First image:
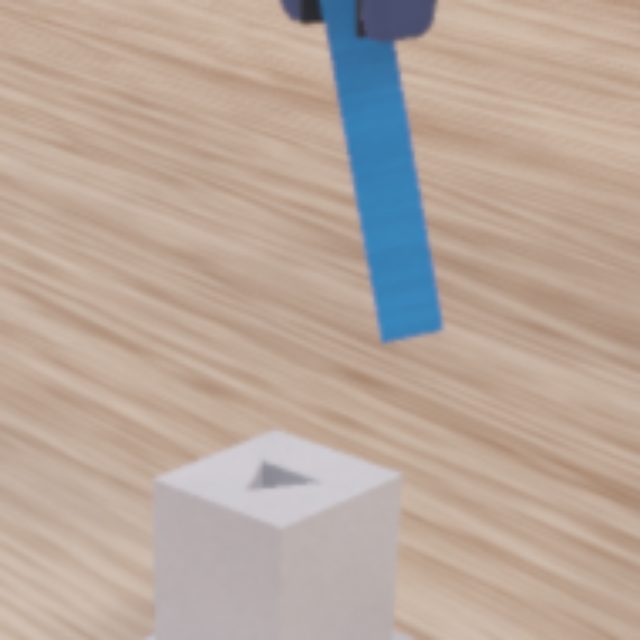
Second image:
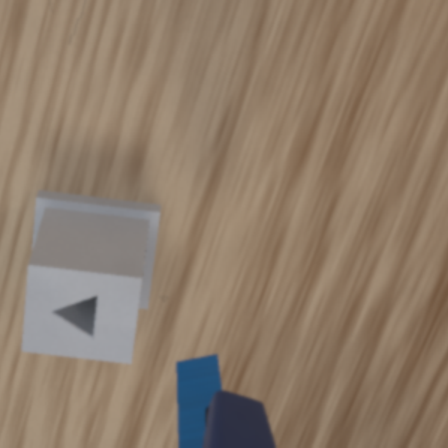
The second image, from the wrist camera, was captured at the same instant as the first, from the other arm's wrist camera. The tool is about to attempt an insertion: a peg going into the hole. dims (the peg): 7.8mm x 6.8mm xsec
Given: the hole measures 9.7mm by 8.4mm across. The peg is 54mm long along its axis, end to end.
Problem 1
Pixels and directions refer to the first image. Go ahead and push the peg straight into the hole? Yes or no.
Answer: No. Tilt the peg's rear end 13.1° to the right and 12.0° toward the viewer, pivoting on its tip. Turn it 12.4° anticlockwise, as seen from its rear end. Move the peg 15 mm to the left and 18 mm toward the viewer. Then guide it straight in.
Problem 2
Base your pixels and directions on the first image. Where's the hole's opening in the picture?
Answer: (278, 476)
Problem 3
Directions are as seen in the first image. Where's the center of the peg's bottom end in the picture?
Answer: (410, 335)
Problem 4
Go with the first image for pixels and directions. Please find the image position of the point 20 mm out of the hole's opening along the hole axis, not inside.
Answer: (283, 313)
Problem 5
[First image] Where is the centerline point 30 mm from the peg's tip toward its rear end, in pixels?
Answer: (366, 85)
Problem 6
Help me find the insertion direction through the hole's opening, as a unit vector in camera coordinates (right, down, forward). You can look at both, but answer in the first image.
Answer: [-0.02, 0.87, 0.50]
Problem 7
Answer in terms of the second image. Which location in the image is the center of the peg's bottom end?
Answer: (199, 368)
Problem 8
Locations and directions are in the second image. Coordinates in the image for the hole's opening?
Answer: (80, 315)
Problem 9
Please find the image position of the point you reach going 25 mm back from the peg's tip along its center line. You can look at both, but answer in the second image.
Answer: (203, 421)
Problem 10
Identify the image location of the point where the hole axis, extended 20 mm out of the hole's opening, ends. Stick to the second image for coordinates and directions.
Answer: (67, 380)
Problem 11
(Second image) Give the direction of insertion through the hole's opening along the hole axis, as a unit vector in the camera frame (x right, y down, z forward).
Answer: [0.01, -0.40, 0.91]
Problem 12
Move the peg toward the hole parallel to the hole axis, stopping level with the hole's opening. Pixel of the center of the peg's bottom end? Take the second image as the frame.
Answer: (200, 331)
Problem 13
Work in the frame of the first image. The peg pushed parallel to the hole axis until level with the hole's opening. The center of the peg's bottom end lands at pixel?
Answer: (404, 425)
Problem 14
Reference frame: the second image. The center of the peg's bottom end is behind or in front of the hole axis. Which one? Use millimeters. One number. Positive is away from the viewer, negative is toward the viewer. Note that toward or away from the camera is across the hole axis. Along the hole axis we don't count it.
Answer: 1
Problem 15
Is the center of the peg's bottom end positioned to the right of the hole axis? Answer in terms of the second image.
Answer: Yes
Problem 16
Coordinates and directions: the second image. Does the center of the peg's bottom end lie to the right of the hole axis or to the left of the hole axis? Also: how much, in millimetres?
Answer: Right, 24 mm
